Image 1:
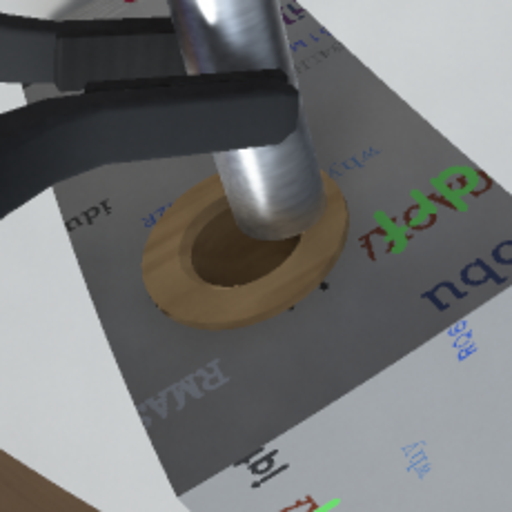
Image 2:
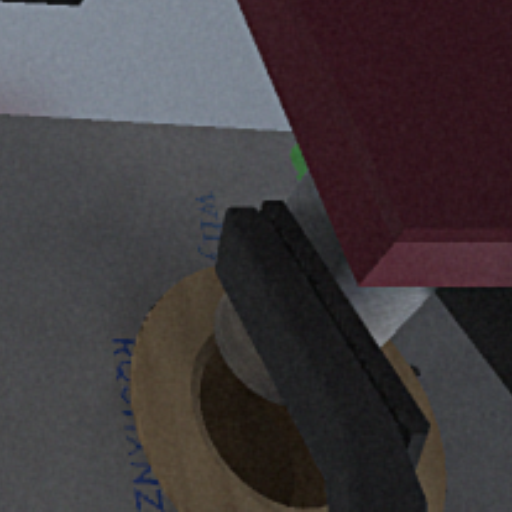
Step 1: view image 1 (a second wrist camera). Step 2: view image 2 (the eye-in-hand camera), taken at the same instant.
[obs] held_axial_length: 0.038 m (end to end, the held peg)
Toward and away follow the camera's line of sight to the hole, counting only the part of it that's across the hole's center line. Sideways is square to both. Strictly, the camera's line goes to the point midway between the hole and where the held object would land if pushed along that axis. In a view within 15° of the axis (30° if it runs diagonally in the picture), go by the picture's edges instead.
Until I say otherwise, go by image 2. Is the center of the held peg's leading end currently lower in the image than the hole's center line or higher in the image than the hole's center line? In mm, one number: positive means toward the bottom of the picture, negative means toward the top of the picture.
-5.1
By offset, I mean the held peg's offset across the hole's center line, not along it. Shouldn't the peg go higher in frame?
No
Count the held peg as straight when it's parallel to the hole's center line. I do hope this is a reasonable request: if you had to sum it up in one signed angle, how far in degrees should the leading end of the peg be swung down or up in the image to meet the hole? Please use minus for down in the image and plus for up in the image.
+7°
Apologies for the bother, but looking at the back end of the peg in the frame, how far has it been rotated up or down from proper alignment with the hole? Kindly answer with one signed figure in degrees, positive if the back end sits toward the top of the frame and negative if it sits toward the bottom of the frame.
+7°
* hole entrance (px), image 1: (240, 234)
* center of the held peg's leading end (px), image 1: (280, 207)
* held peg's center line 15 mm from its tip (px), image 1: (245, 88)
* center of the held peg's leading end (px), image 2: (278, 342)
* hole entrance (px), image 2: (285, 414)
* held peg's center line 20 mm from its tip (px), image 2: (376, 219)
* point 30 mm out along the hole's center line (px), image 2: (483, 290)
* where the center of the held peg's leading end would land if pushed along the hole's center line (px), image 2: (274, 345)
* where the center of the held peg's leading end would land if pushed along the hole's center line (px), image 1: (283, 212)
